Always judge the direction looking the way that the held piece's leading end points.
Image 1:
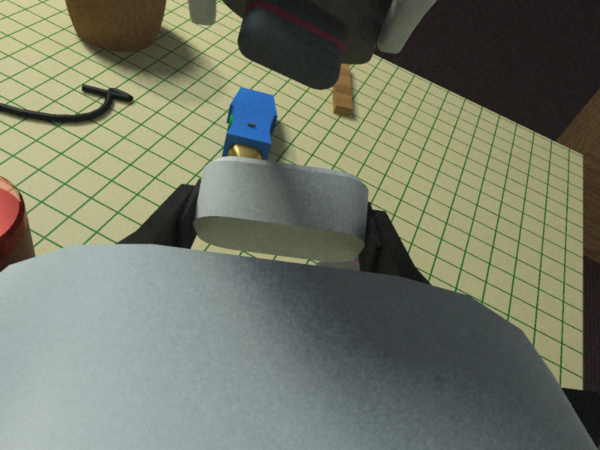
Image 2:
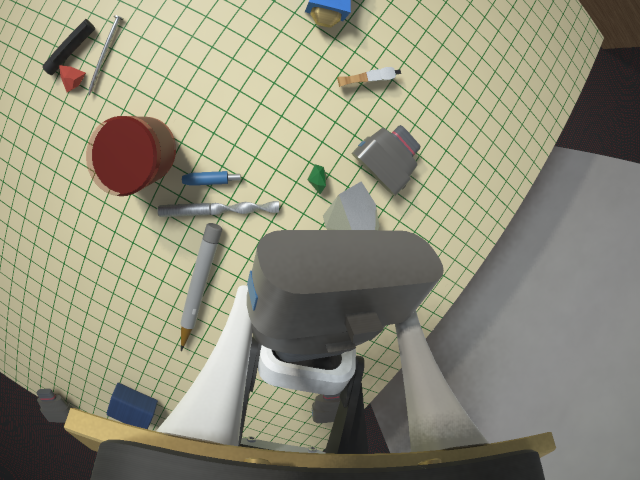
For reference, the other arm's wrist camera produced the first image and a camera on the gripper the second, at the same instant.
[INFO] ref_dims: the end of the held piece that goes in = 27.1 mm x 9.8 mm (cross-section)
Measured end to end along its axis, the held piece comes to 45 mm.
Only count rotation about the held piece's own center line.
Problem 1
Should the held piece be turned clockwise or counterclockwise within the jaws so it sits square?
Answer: Clockwise
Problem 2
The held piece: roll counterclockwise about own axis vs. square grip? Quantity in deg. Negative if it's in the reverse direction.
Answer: 18
